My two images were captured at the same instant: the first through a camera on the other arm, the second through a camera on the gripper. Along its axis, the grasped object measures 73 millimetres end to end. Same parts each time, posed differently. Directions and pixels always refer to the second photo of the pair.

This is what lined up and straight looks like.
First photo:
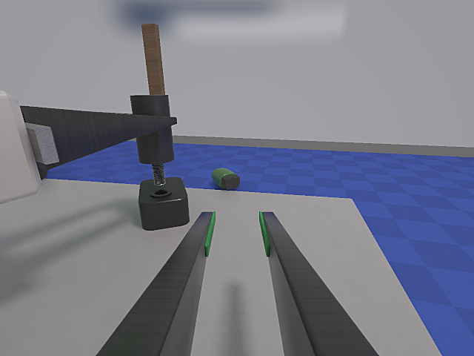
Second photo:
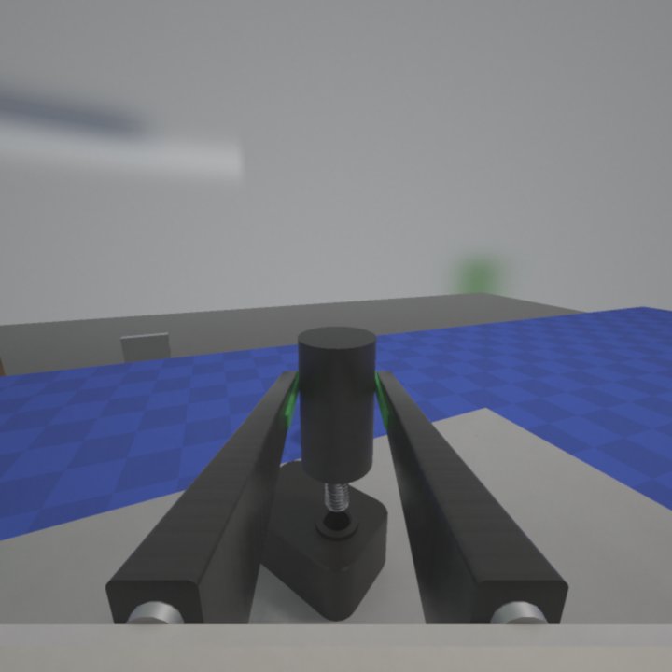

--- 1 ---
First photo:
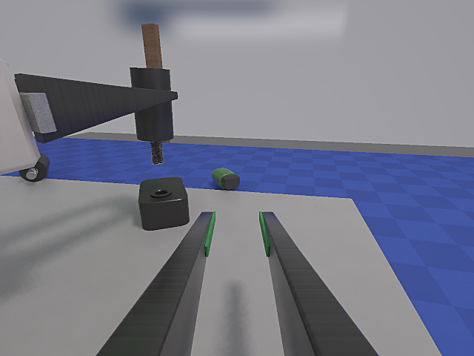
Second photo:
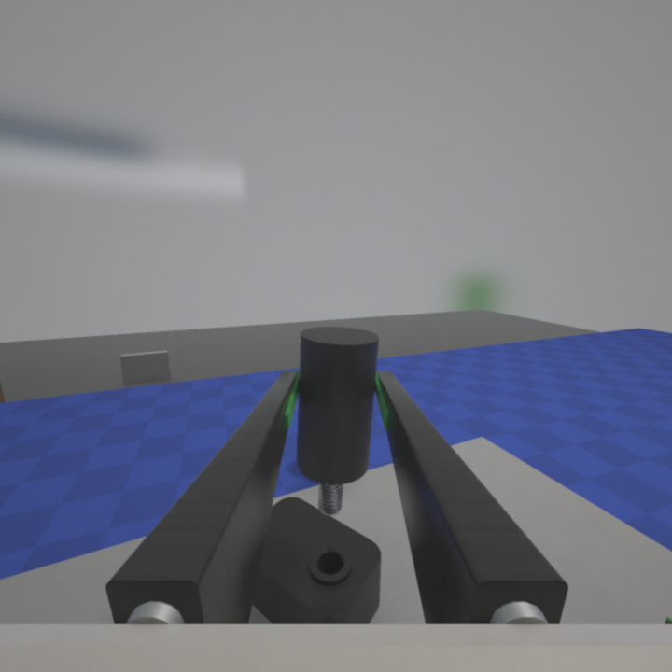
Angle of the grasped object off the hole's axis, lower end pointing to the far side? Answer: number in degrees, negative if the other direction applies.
0
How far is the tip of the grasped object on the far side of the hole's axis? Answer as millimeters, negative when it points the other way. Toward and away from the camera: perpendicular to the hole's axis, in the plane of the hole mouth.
0.3
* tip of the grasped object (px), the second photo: [329, 507]
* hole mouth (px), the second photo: [330, 560]
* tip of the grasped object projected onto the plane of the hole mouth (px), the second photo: [330, 560]
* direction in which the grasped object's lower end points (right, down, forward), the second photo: [-0.05, 0.97, 0.22]

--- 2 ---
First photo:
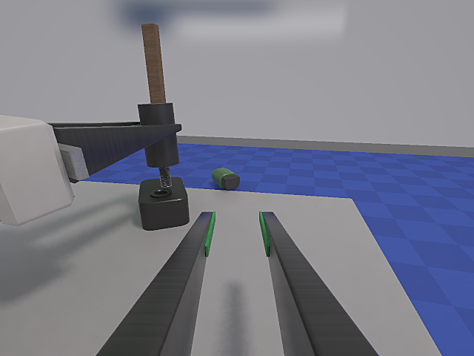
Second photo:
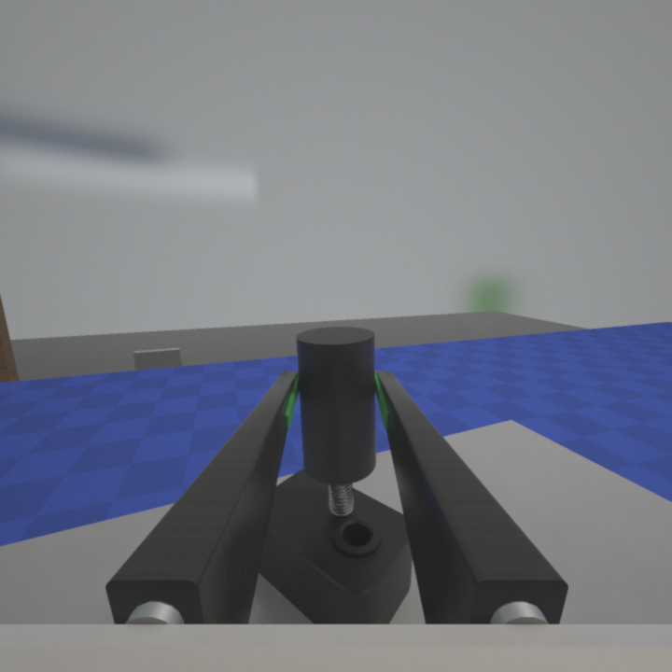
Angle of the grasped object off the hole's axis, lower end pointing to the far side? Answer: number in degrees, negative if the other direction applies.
0
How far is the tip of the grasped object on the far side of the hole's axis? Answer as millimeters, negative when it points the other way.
11.2
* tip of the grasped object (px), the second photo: [341, 507]
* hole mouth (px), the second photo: [356, 532]
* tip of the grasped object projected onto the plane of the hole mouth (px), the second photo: [341, 509]
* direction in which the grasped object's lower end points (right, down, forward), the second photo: [0.03, 0.98, 0.22]

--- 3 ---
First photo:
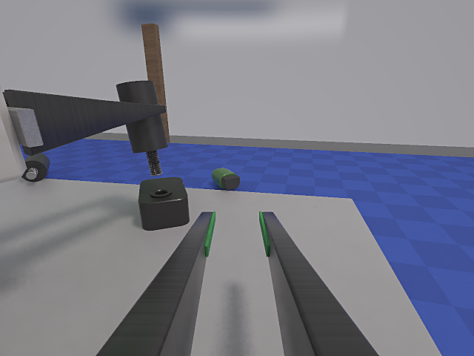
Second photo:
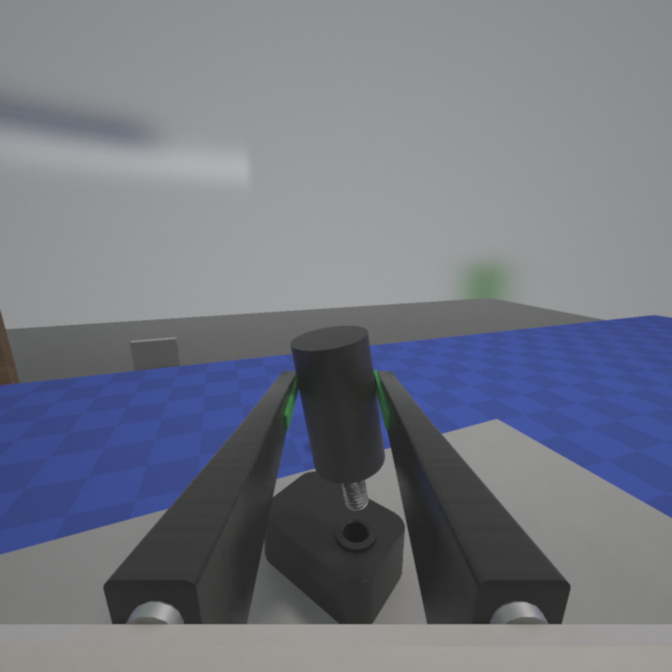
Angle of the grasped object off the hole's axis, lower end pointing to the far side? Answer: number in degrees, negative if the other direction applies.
1
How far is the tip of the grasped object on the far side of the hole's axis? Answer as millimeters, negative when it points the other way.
-2.3
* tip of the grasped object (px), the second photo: [356, 502]
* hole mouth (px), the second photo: [355, 530]
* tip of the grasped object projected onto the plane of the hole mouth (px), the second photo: [356, 534]
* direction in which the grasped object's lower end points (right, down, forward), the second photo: [0.15, 0.95, 0.27]

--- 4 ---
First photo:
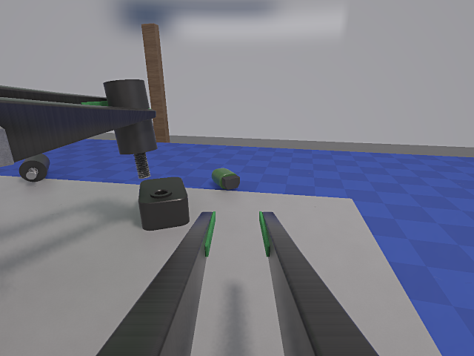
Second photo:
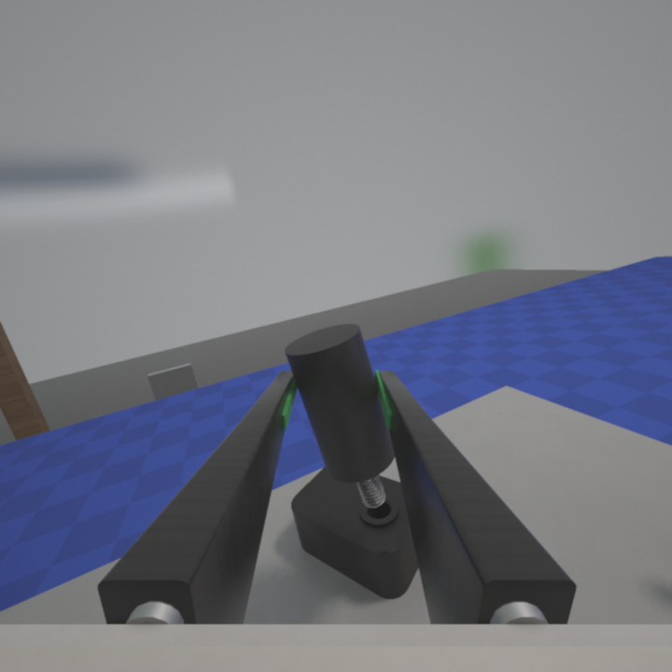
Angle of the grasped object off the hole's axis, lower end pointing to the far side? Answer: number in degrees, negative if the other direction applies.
0
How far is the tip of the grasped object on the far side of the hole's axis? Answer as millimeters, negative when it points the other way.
-13.3
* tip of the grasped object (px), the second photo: [374, 499]
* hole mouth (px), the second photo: [378, 508]
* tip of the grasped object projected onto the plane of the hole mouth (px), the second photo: [380, 532]
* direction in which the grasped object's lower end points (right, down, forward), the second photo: [0.29, 0.92, 0.25]
